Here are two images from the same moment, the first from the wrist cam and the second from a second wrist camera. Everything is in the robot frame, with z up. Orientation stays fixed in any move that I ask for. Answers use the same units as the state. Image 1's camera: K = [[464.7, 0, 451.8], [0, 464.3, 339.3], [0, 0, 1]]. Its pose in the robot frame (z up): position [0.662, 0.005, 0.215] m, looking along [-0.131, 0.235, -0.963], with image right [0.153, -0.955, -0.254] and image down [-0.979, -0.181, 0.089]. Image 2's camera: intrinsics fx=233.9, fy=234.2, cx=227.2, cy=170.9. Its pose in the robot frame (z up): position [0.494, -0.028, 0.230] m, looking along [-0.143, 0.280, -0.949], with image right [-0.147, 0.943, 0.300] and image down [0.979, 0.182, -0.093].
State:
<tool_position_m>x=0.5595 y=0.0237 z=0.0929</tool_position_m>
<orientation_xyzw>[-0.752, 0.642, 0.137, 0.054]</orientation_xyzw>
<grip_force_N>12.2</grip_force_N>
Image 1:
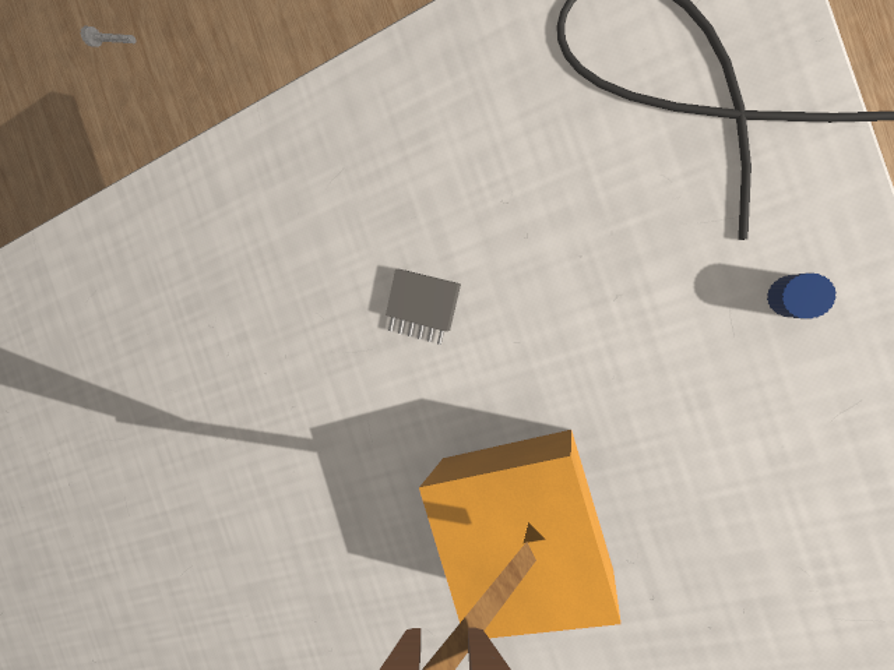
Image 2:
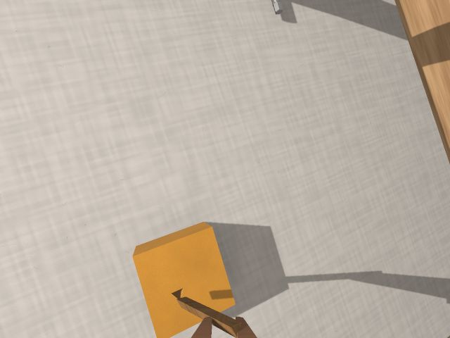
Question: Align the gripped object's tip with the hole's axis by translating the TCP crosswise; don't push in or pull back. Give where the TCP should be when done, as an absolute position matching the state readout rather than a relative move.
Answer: x=0.5596 y=0.0230 z=0.0929
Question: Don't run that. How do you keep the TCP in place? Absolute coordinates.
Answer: x=0.5595 y=0.0237 z=0.0929
